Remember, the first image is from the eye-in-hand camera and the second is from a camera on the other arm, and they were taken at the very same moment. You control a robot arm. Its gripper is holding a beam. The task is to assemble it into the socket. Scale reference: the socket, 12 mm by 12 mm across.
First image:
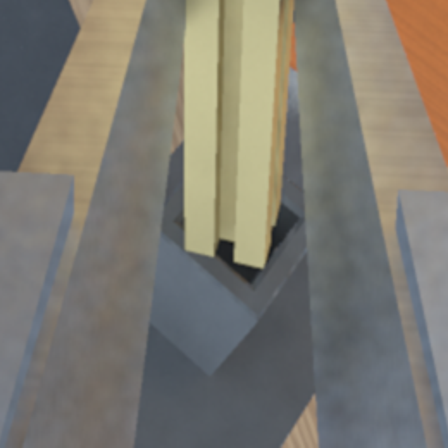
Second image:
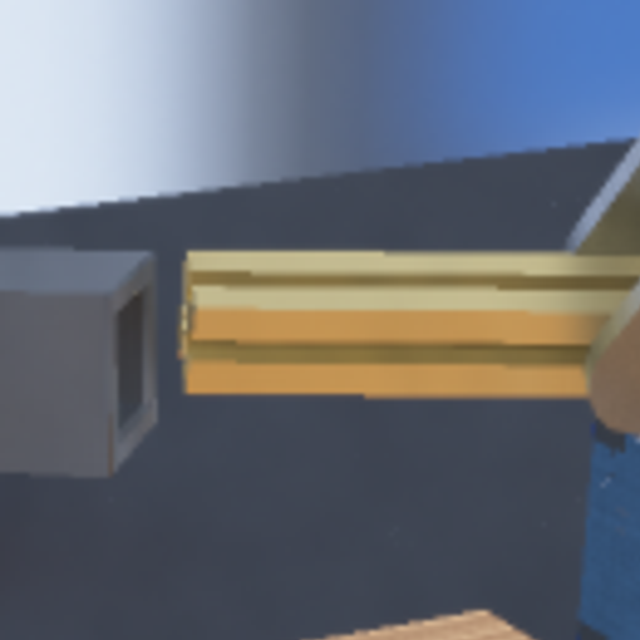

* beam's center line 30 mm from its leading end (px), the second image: x=490, y=324
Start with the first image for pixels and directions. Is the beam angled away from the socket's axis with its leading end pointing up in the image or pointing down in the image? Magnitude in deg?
down, 14.8°
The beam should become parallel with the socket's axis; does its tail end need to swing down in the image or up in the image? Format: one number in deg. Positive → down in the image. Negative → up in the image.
14.8
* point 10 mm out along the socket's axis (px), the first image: x=263, y=187
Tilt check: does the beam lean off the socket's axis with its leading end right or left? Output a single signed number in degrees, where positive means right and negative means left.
13.5
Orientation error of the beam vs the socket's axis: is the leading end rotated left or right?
right
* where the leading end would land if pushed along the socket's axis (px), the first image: x=222, y=241
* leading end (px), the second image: x=186, y=321
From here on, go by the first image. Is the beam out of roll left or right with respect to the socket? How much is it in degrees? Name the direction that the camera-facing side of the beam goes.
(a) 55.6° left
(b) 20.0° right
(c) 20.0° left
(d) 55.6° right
b
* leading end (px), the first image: x=233, y=225
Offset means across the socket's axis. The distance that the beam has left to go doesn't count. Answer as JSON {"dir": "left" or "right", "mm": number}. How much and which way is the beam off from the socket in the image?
{"dir": "left", "mm": 2.7}
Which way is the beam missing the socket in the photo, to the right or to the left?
It's missing it to the left.
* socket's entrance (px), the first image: x=242, y=218
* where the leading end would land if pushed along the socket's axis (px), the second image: x=134, y=320
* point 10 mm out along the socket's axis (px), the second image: x=232, y=366
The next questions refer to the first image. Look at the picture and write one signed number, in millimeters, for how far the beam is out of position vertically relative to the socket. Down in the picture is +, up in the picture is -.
+3.4 mm
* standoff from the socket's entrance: 5.3 mm
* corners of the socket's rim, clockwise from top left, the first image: x=232, y=157, x=301, y=215, x=252, y=283, x=180, y=220
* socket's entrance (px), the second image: x=134, y=362
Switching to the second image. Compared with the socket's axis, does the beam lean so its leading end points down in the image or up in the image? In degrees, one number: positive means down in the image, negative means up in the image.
1.5
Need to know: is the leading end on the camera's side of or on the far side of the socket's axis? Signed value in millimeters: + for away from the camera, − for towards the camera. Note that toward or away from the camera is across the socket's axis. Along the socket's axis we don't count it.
-1.0
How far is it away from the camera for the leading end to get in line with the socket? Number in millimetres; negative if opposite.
1.0
